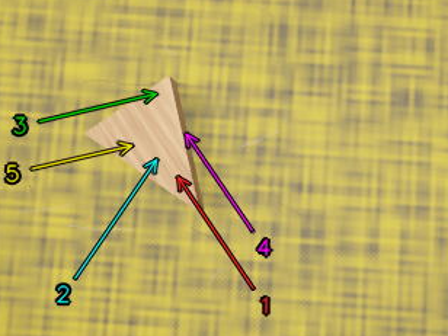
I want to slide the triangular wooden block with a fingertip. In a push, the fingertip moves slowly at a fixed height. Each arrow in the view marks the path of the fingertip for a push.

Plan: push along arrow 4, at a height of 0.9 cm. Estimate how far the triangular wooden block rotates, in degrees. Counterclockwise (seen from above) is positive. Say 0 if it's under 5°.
0
